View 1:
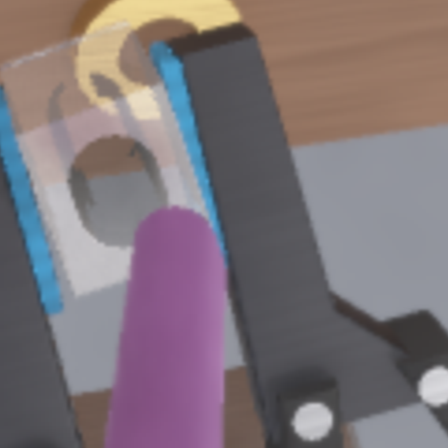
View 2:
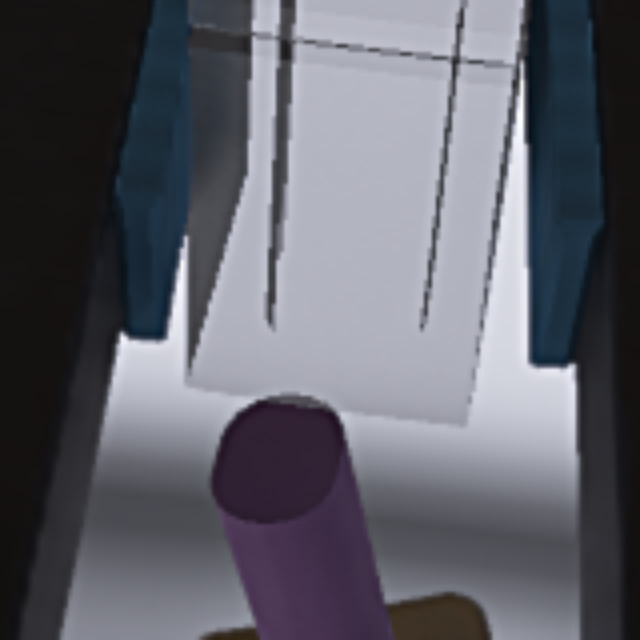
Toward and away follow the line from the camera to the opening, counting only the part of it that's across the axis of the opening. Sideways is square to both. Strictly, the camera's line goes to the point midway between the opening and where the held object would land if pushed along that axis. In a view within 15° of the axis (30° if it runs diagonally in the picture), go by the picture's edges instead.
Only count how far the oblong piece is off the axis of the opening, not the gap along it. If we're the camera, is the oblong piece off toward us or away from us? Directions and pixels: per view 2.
toward us
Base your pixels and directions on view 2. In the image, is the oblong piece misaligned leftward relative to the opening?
Yes
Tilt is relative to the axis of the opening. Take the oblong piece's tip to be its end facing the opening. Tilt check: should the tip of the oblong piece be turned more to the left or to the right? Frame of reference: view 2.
right
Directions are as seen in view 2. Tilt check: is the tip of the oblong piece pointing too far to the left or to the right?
left
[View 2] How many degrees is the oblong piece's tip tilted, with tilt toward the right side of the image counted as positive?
-11°
